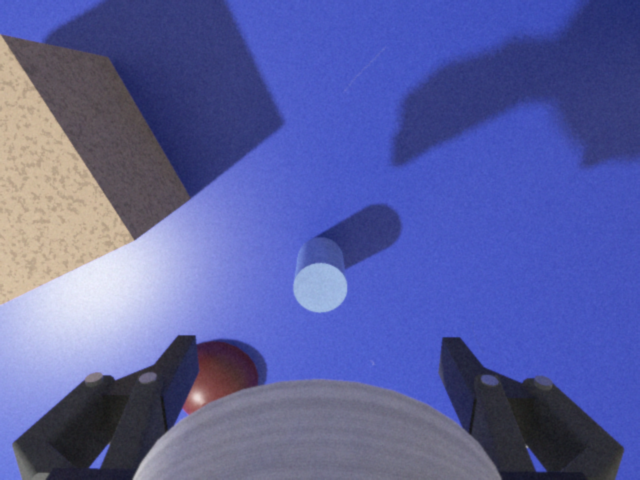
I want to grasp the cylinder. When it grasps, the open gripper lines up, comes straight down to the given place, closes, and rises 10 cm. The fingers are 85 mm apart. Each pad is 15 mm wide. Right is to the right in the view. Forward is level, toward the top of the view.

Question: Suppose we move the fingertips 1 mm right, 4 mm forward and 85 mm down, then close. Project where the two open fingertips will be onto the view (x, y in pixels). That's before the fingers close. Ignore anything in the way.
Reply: [242, 256] and [398, 258]

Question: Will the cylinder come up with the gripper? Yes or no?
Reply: Yes
